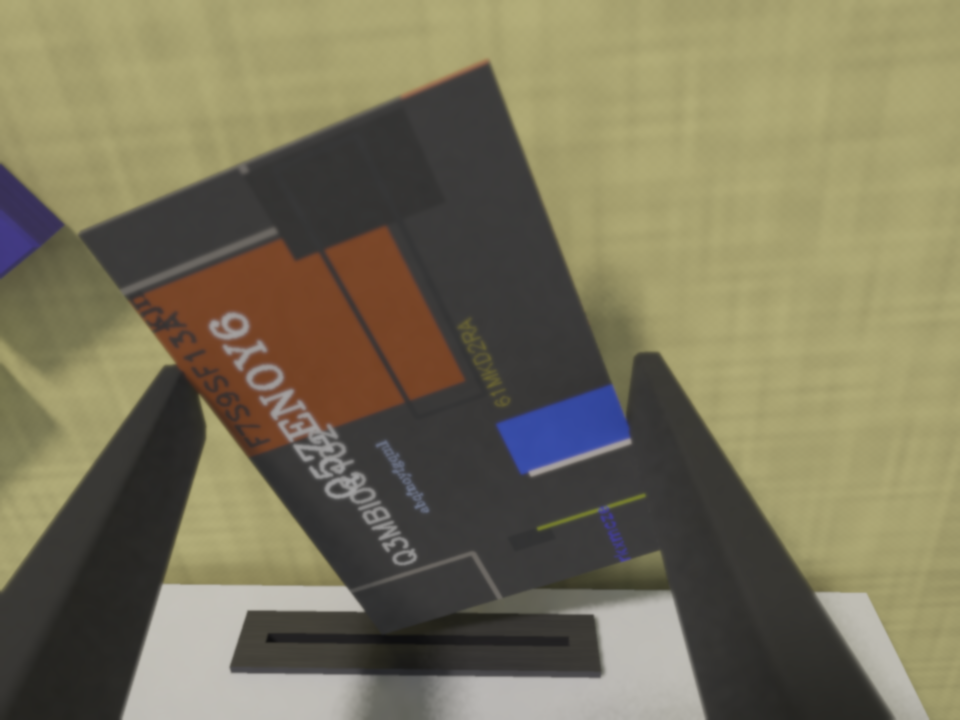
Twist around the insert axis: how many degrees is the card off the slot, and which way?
4°, counterclockwise

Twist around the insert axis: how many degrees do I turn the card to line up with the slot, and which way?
4°, clockwise

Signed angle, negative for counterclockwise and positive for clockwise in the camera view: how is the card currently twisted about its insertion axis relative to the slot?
-4°

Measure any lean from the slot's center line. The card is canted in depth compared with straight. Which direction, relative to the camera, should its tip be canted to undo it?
Toward the camera

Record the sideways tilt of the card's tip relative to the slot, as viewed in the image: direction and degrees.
Right, 22°

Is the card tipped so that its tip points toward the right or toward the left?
Its tip points toward the right.

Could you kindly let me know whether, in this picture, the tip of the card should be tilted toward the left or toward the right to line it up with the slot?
The tip should be tilted toward the left.

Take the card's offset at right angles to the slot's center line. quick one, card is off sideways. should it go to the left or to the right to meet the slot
to the left
